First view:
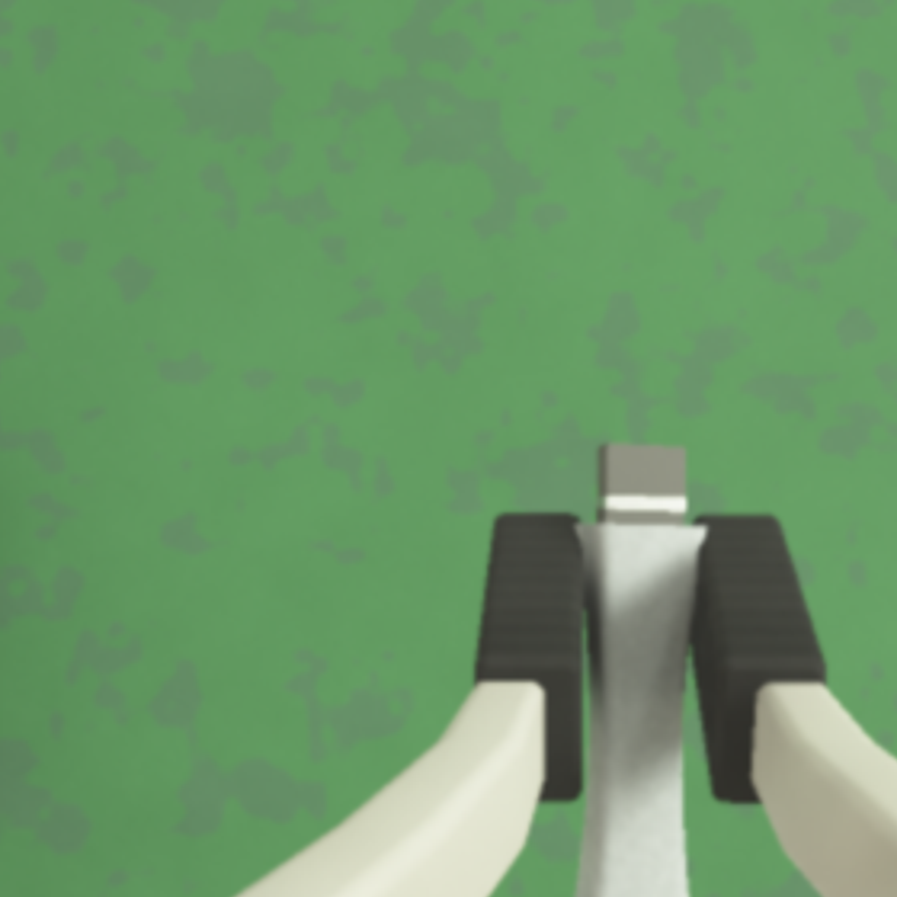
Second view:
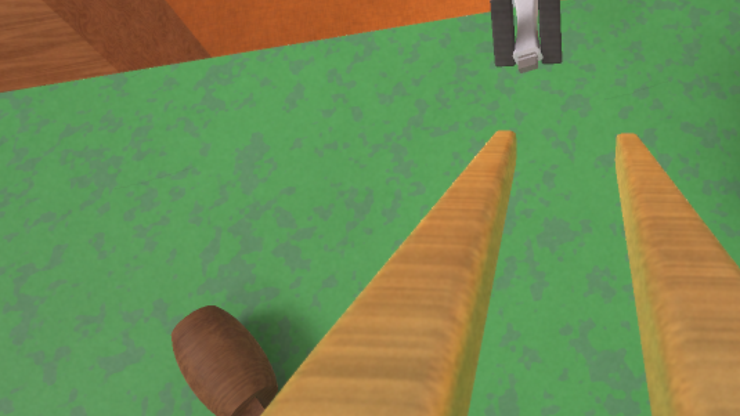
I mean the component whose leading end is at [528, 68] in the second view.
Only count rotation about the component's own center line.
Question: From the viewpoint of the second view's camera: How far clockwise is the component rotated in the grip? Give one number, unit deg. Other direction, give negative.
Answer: -18
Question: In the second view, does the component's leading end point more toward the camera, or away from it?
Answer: toward
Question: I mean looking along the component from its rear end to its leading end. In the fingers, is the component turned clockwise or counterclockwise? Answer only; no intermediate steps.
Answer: clockwise
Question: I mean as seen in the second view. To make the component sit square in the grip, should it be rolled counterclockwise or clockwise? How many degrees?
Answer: clockwise, 18°
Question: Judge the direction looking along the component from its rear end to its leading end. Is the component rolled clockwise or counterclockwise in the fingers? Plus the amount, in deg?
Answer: clockwise, 18°
